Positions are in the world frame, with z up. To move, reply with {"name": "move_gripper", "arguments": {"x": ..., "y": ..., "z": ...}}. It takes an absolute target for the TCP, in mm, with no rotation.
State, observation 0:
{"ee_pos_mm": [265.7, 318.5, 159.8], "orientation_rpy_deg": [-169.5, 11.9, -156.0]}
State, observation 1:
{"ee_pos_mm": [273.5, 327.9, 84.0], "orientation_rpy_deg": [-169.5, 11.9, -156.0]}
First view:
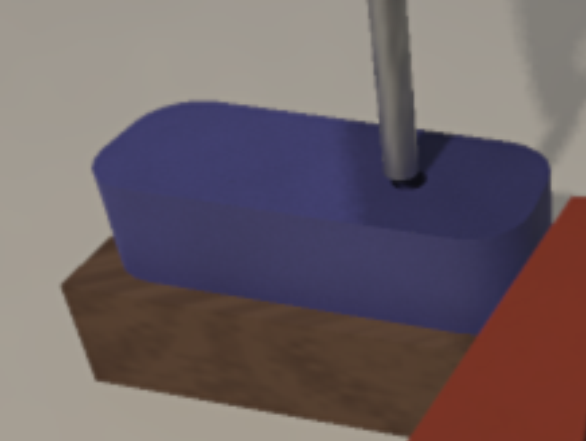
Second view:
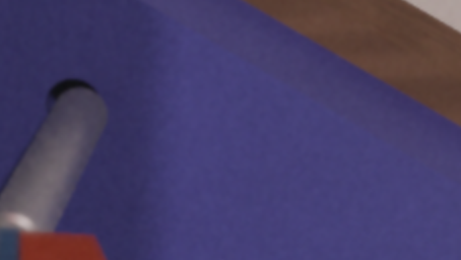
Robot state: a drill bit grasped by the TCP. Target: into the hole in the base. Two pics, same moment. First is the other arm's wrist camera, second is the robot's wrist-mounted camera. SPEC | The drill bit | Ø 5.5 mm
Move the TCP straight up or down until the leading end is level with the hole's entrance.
{"name": "move_gripper", "arguments": {"x": 273.5, "y": 327.9, "z": 82.8}}
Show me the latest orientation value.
[-169.5, 11.9, -156.0]
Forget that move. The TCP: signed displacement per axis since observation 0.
[7.8, 9.4, -75.8]
